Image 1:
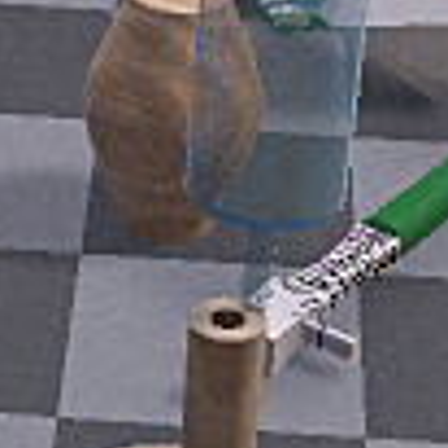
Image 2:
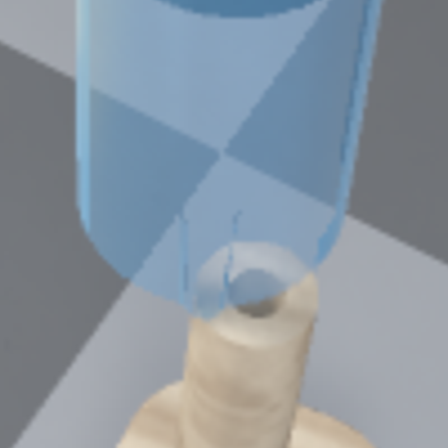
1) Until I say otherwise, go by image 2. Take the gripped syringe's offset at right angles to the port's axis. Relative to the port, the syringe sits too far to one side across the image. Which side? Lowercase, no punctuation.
left
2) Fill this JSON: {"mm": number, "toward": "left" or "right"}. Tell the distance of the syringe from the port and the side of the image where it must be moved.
{"mm": 3.8, "toward": "right"}
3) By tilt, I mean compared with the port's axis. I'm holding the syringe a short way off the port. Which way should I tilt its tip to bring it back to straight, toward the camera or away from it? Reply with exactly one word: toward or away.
toward
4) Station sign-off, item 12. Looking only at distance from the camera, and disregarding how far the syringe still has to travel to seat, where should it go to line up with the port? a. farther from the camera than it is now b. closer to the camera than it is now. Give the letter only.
a
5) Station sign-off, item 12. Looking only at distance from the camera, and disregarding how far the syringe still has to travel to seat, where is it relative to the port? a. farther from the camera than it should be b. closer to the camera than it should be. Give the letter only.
b
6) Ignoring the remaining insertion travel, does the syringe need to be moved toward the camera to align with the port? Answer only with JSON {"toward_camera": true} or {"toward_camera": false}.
{"toward_camera": false}
